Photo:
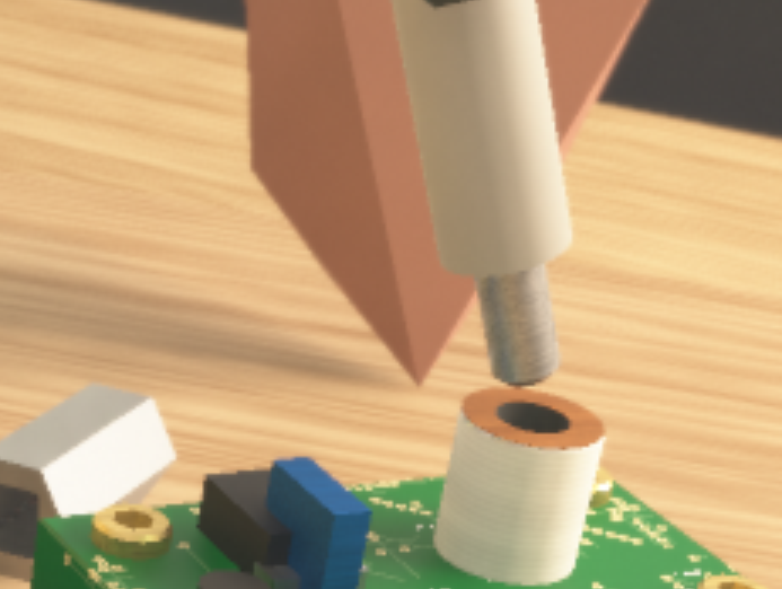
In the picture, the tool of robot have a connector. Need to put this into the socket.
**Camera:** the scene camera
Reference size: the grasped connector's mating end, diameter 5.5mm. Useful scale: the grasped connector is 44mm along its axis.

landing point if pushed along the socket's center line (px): [518, 417]

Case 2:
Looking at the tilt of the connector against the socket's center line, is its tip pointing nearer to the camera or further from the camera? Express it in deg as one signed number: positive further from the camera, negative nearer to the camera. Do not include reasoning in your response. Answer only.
6

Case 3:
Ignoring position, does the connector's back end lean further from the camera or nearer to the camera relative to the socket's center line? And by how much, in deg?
nearer, 6°
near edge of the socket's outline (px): [529, 432]
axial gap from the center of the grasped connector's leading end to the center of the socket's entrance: 3.6 mm
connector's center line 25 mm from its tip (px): [476, 75]

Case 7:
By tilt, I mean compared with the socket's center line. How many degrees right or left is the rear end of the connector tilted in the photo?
20° left.
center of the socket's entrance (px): [532, 417]

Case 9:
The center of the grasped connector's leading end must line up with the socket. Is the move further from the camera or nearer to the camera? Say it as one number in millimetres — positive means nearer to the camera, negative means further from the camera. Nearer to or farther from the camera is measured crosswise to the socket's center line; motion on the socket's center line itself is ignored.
-0.5
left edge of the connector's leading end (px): [503, 378]
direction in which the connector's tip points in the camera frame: [0.22, 0.85, 0.48]
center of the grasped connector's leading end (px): [527, 376]
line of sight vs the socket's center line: 68°
